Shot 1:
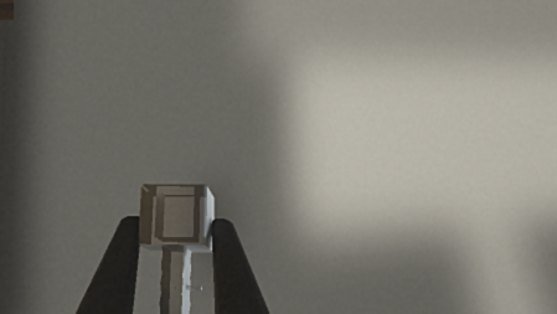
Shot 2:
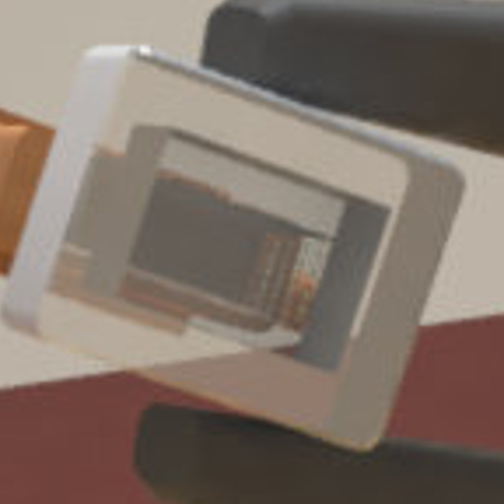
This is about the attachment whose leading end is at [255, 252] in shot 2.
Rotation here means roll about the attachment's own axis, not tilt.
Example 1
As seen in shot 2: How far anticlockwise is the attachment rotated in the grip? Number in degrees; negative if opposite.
-9
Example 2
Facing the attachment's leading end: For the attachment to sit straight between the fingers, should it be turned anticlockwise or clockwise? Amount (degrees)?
9 deg anticlockwise
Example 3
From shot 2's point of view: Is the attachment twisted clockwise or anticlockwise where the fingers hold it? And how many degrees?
9 deg clockwise
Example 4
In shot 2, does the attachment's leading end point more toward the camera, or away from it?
Toward
